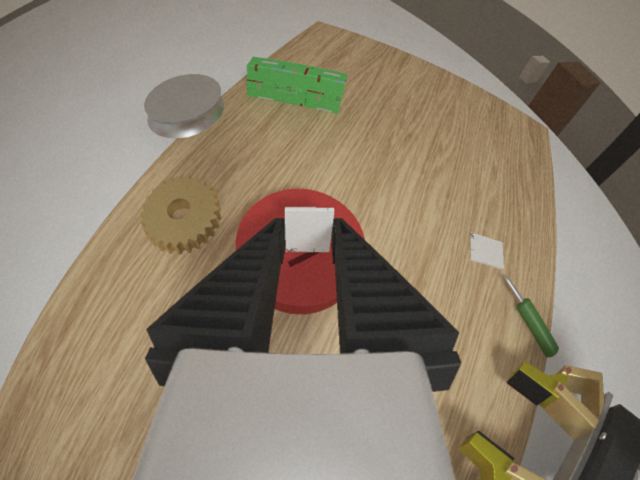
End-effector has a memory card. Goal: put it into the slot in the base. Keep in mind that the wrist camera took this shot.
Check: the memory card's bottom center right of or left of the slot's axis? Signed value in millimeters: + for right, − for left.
-1
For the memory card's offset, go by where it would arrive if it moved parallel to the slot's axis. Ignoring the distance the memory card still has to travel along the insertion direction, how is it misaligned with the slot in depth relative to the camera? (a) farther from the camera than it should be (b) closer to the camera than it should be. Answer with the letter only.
b
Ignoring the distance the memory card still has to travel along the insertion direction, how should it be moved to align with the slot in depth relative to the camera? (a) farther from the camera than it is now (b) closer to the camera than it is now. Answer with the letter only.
a
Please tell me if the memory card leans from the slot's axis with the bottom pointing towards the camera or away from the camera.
towards
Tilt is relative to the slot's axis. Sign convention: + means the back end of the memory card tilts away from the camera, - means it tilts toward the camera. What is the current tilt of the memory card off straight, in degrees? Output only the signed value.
+13
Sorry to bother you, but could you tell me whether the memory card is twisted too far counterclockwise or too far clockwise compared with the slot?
Clockwise
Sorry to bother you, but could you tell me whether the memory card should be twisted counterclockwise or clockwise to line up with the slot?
Counterclockwise
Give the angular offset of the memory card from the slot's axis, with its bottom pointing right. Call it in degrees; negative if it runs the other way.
7
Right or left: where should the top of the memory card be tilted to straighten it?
right
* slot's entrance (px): (308, 254)
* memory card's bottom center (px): (307, 250)
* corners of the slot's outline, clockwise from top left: (287, 261), (324, 243), (328, 248), (290, 267)
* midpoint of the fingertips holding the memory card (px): (308, 231)
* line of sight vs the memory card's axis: 39°
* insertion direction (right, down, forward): [-0.13, 0.46, 0.88]
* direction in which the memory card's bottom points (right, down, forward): [-0.06, 0.66, 0.75]
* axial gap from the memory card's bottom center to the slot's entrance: 10 mm
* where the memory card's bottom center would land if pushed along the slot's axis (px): (305, 257)
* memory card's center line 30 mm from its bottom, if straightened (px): (313, 223)
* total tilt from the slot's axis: 14°
